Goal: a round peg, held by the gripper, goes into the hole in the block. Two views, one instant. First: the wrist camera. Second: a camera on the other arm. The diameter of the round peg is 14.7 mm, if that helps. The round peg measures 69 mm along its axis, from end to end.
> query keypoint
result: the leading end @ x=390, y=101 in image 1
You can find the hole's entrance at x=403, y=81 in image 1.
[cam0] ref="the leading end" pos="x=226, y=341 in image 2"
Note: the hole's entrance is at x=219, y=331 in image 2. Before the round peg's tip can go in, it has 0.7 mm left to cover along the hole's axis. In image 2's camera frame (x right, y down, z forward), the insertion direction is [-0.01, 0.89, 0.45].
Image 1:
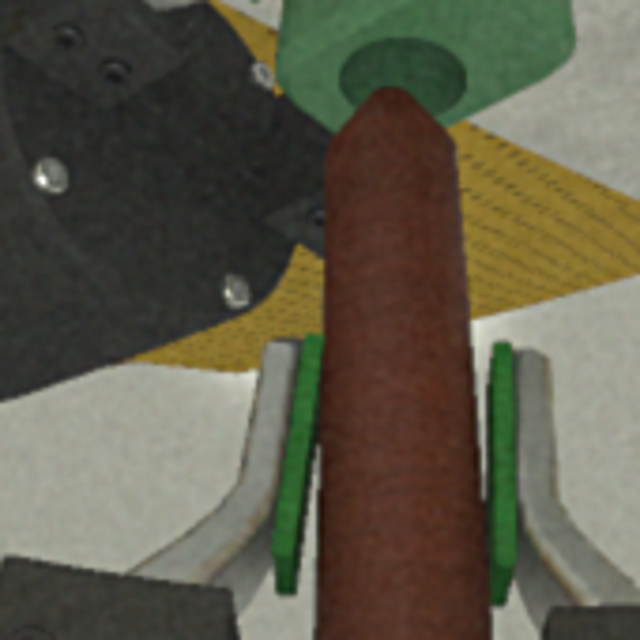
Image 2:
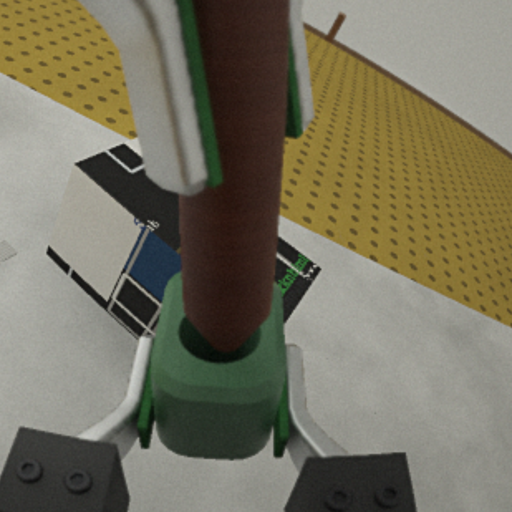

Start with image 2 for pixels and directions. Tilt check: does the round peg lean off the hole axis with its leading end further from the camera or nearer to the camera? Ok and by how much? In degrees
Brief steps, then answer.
If it were straight, the round peg would be seen about 40° from end-on
It's seen about 45° from end-on
Its back end leans 45 - 40 = 5° further from the camera, so its leading end points nearer to the camera
Answer: nearer, 5°

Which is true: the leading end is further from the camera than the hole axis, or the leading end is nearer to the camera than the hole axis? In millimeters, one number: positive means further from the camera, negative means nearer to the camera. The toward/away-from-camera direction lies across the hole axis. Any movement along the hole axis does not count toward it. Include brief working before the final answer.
Image 2: leading end at x=226, y=341, hole at x=219, y=331
Image 1: leading end at x=390, y=101, hole at x=403, y=81
Let g be the gap along the axis, d the offset away from image 2's camera, and s the offset to the right in image 2
s ≈ 1.2 mm
In image 2 it looks -1.7 mm out along the axis: 0.66 g + 0.75 d - 0.01 s = -1.7
In image 1 it looks 2.4 mm out along the axis: 0.75 g - 0.42 d + 0.52 s = 2.4
Solving: g = 0.7 mm, d = -2.9 mm
Answer: -2.9

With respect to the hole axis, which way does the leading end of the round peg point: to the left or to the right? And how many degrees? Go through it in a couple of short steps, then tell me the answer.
Leading end at x=226, y=341
50 mm back along its center line: x=231, y=53
If it were straight, that would be at x=244, y=61
The difference has a component of 13.4 px to the left
At about 7.97 px/mm, that's 13.4 / 7.97 = 1.7 mm
Its back end leans asin(1.7 / 50) = 2° that way, so its leading end points to the right
Answer: right, 2°

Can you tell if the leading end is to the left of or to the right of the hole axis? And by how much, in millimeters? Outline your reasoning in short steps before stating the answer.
Leading end at x=226, y=341, hole at x=219, y=331
Gap along the axis ≈ 0.7 mm
Pushed straight in, it lands at x=225, y=343
Its miss has a component of 6.8 px to the right
Scale that way ≈ 5.56 px/mm
Offset = 6.8 / 5.56 = 1.2 mm
Answer: right, 1.2 mm
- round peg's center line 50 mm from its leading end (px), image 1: x=400, y=490
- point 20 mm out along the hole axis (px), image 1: x=400, y=222
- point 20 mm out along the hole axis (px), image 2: x=225, y=247
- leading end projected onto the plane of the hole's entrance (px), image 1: x=390, y=97

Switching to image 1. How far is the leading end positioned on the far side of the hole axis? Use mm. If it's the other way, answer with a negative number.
2.8

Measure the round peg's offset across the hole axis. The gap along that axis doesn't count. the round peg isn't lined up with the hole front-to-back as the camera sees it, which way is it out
back, away from the camera

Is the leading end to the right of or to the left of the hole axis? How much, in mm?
left, 1.5 mm
